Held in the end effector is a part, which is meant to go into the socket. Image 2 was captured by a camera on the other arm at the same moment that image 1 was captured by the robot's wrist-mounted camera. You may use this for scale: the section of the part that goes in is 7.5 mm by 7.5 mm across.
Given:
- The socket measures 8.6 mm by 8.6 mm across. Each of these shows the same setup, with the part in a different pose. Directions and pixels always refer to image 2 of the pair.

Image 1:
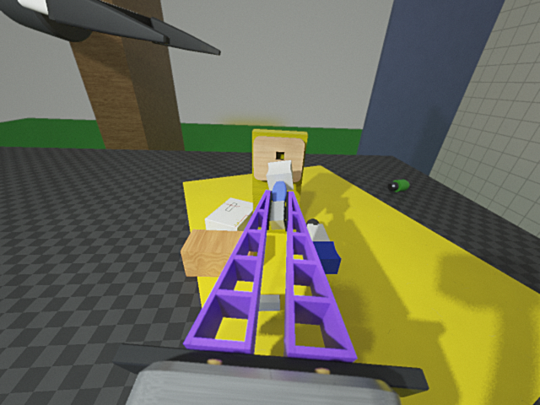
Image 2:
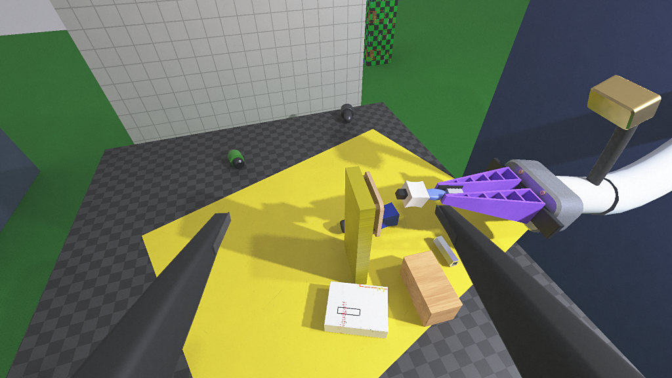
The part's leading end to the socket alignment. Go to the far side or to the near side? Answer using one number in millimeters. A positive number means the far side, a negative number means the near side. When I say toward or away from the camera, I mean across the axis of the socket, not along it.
-1.7

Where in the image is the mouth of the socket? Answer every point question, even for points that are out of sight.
(373,198)

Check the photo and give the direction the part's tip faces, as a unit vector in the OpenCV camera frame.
[-0.96, -0.02, -0.28]

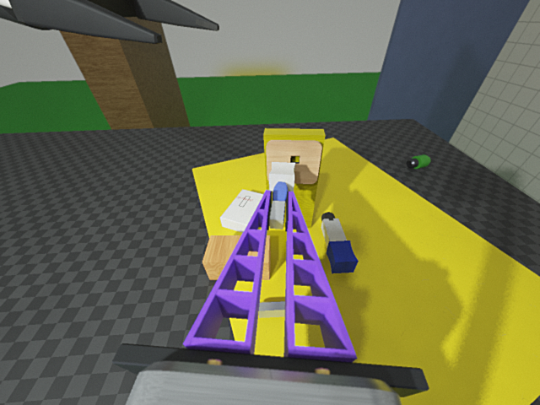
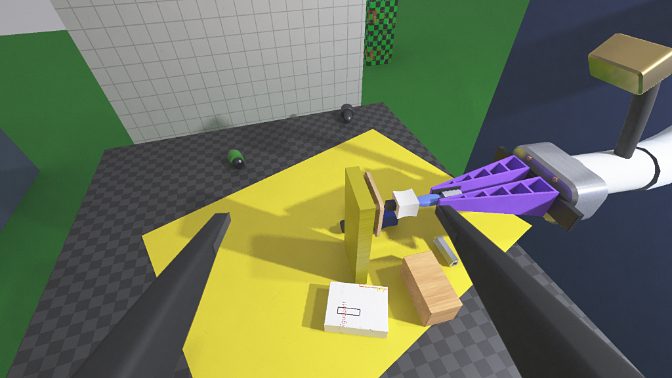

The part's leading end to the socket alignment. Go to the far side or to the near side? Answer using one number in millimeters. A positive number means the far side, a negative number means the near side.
5.7

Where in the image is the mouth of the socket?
(373,198)

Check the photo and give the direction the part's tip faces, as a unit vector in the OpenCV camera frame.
[-0.99, 0.13, -0.09]

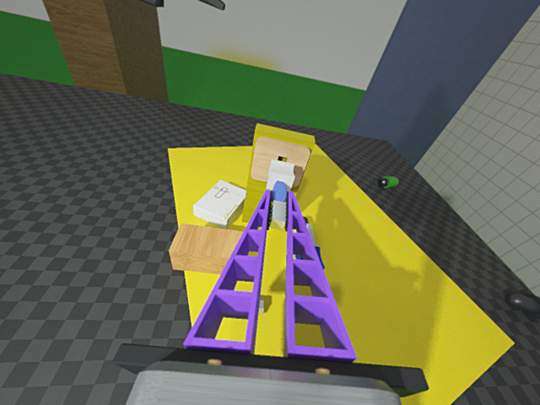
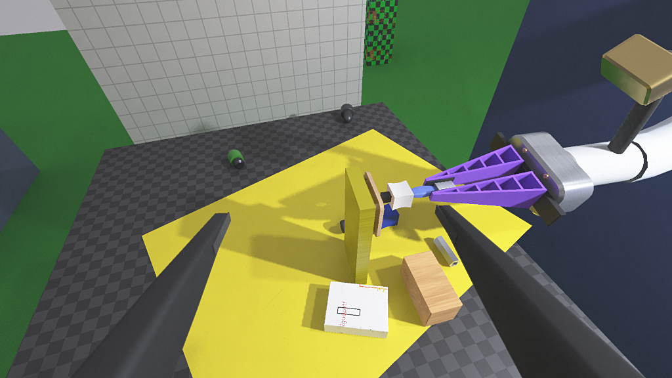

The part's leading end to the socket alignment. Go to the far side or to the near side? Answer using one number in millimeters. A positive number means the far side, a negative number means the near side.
0.3

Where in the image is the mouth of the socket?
(373,198)

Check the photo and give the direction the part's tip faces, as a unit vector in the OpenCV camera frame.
[-0.98, 0.14, -0.13]
